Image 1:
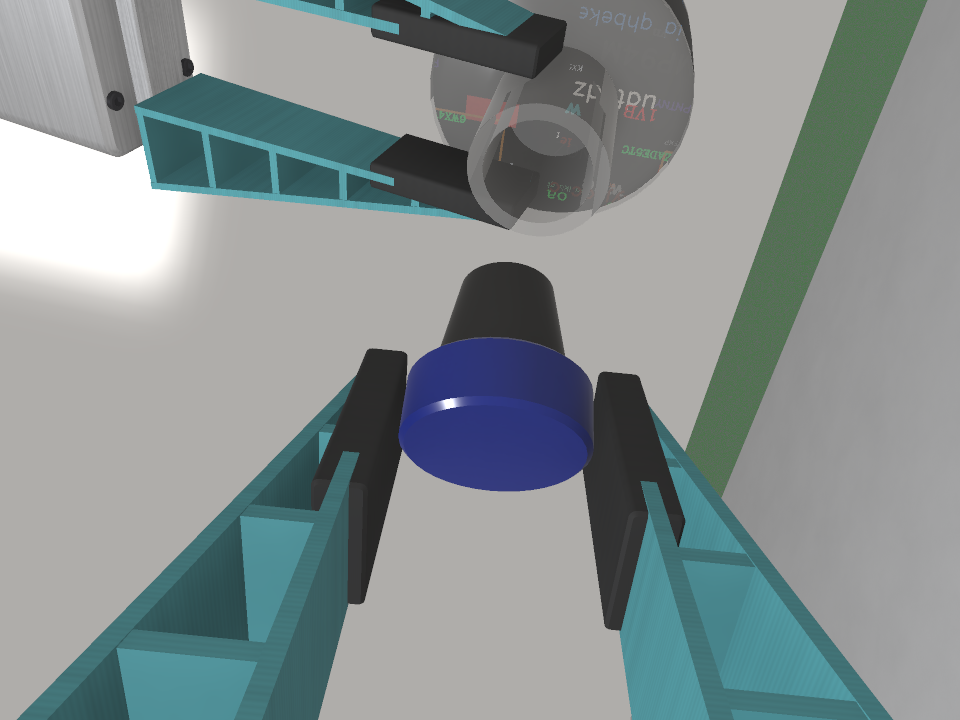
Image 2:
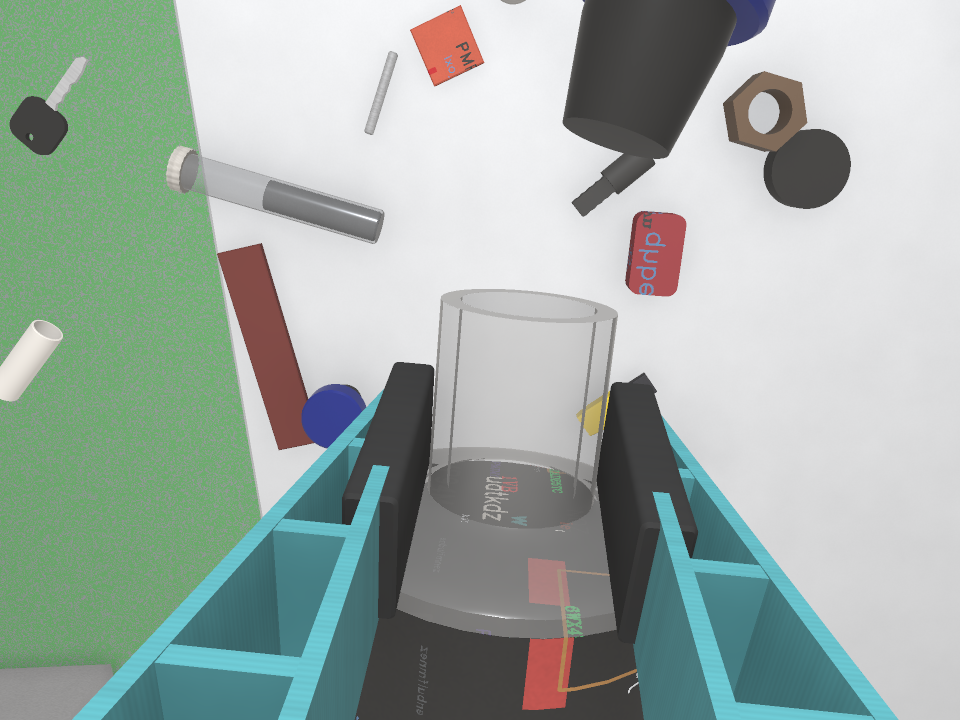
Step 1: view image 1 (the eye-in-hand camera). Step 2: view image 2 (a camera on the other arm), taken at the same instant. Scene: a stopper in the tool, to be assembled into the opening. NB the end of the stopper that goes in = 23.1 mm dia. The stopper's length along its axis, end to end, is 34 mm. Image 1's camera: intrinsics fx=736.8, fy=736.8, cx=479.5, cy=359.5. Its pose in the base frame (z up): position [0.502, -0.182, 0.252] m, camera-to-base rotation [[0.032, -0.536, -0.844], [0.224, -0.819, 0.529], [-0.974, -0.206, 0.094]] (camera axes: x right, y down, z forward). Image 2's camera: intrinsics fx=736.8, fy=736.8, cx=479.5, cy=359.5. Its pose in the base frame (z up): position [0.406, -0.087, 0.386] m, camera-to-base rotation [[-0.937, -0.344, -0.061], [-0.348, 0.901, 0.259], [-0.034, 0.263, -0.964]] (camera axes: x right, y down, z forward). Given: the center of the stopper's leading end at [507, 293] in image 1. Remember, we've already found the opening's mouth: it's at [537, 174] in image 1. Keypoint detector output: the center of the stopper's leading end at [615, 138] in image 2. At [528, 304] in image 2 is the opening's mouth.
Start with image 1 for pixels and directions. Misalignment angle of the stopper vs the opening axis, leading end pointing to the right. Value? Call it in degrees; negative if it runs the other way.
-9
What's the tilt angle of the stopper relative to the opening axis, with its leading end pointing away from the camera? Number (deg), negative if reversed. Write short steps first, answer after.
Leading end at [507, 293]
30 mm back along its center line: [496, 430]
If it were straight, that would be at [477, 401]
The difference has a component of 28.2 px further from the camera
At about 4.2 px/mm, that's 28.2 / 4.2 = 6.7 mm
Its tail end leans asin(6.7 / 30) = 13° that way, so its leading end points nearer to the camera
Answer: -13
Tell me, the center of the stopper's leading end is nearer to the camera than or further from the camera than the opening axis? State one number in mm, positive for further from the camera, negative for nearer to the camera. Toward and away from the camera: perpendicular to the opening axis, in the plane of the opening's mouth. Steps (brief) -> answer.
Image 1: leading end at [507, 293], opening at [537, 174]
Image 2: leading end at [615, 138], opening at [528, 304]
Let g be the gap along the axis, d the offset away from image 1's camera, and s the offset to the right in image 1
s ≈ 0.7 mm
In image 1 it looks 22.7 mm out along the axis: 0.46 g + 0.89 d = 22.7
In image 2 it looks 27.5 mm out along the axis: 0.99 g - 0.01 d + 0.17 s = 27.5
Solving: g = 27.8 mm, d = 11.2 mm
Answer: 11.2
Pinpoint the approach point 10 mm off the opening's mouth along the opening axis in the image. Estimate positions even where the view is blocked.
[530, 197]
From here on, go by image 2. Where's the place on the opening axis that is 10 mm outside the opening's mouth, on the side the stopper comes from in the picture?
[534, 245]
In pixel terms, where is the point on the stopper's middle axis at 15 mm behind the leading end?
[647, 45]
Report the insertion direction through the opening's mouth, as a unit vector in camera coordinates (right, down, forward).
[-0.08, 0.97, 0.25]
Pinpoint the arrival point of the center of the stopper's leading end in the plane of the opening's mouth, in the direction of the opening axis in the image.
[594, 310]
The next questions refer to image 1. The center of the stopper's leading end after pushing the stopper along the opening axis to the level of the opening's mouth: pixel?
[527, 219]
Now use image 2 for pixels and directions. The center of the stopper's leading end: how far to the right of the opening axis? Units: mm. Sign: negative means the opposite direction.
11.1
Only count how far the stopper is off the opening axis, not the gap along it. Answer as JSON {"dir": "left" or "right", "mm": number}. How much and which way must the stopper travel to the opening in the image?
{"dir": "left", "mm": 11.1}
